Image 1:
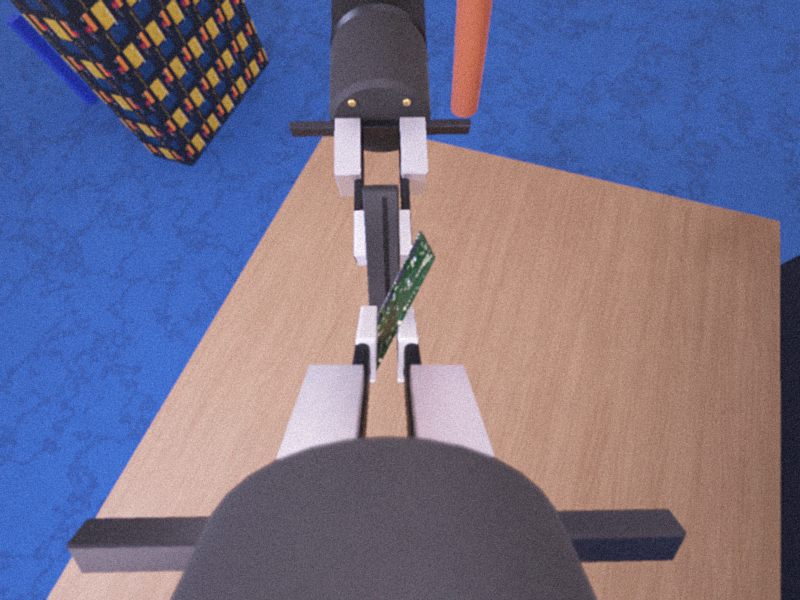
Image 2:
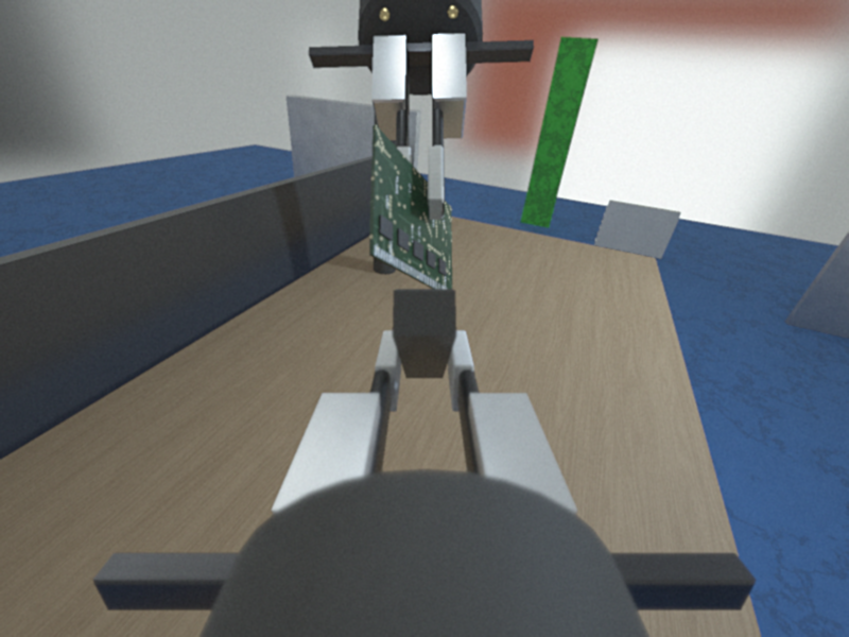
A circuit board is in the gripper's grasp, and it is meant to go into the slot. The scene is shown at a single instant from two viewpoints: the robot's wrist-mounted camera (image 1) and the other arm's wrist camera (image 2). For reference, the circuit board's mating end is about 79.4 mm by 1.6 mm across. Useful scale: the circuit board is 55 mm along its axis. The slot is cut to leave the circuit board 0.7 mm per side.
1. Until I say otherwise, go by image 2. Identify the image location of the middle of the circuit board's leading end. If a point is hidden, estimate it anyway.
(419, 281)
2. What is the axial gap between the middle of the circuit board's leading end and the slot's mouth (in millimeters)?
24
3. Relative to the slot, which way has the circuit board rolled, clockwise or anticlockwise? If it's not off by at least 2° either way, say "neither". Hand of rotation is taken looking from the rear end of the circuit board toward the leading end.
clockwise
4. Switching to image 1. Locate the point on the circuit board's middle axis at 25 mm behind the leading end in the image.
(388, 315)
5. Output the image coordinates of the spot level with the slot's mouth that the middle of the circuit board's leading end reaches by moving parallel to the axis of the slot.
(388, 279)
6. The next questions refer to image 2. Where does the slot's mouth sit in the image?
(419, 325)
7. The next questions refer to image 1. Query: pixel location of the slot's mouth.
(386, 267)
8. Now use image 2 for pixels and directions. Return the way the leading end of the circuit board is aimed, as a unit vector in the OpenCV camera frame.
[0.00, 0.98, -0.18]
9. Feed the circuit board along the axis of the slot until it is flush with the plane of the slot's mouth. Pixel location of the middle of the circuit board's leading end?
(418, 330)
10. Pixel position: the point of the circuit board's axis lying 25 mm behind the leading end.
(419, 231)
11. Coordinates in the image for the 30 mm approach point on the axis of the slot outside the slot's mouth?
(419, 261)
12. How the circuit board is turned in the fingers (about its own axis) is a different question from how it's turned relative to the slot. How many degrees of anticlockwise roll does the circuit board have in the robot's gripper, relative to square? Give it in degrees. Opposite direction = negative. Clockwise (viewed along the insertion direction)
-24.6
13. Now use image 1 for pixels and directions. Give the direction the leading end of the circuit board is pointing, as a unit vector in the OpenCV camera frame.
[-0.03, -0.35, 0.94]
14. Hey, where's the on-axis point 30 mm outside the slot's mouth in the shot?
(386, 288)
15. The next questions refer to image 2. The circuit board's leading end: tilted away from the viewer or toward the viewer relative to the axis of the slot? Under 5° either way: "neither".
away
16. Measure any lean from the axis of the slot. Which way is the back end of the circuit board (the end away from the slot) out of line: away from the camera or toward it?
Toward it
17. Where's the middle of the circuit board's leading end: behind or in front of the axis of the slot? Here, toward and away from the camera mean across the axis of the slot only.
behind
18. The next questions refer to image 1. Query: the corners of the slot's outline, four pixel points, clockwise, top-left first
(381, 197), (387, 197), (391, 325), (386, 325)
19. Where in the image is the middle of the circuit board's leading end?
(388, 297)
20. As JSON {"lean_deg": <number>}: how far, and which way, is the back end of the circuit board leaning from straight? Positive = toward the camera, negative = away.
{"lean_deg": 6.6}
